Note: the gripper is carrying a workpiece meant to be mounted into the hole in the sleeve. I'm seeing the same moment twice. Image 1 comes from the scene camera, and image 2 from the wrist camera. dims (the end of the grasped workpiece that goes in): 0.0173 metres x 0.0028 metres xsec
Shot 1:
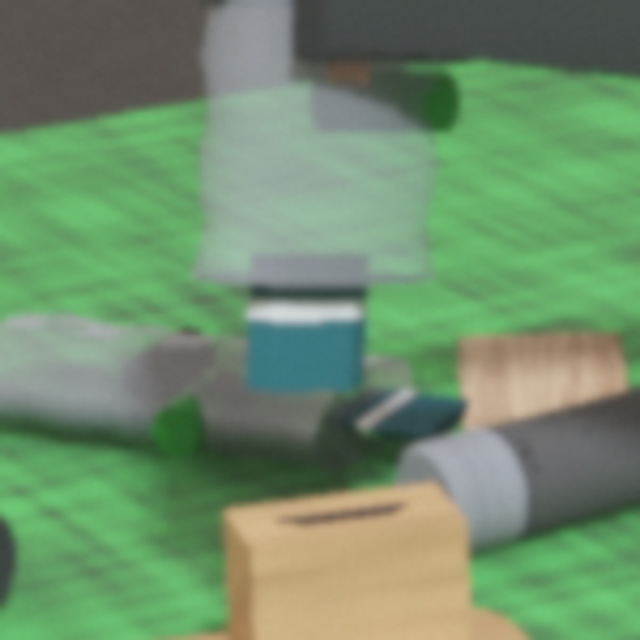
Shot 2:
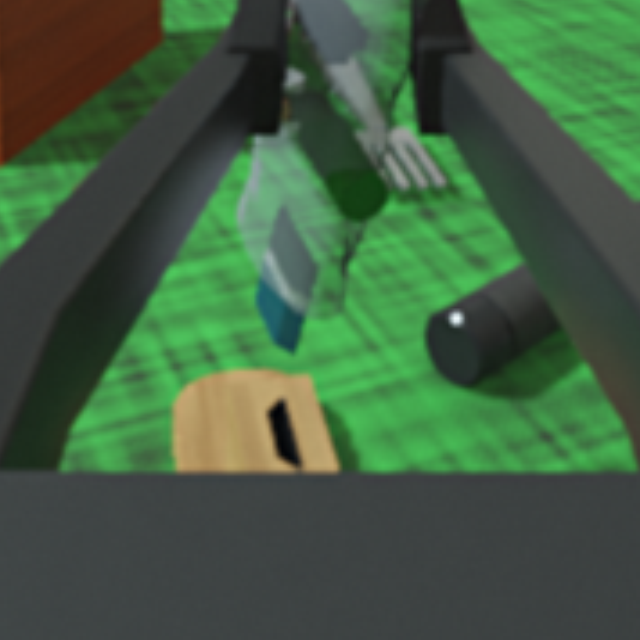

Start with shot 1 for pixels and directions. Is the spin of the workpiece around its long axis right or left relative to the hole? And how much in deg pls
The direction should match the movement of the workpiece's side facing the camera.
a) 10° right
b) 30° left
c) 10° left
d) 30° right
a
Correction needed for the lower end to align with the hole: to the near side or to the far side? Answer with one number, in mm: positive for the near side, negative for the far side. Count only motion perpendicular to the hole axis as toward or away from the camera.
-3
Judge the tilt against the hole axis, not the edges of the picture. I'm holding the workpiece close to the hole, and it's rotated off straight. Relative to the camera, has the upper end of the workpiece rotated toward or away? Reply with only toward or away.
away
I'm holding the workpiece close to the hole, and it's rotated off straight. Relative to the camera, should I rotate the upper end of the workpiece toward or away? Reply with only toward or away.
toward
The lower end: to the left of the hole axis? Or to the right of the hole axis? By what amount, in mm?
left, 4 mm
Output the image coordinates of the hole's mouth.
(344, 515)
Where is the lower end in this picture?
(308, 390)
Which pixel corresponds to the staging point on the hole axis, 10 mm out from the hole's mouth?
(342, 443)
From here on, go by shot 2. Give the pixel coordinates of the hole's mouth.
(282, 432)
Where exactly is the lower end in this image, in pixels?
(271, 321)
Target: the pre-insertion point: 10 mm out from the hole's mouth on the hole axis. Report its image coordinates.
(284, 381)
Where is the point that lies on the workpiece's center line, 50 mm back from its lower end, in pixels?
(338, 63)
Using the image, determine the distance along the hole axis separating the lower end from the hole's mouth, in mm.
19 mm
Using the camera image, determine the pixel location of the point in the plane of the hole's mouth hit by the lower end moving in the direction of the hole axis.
(268, 415)
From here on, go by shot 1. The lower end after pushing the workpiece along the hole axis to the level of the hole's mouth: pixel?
(313, 524)
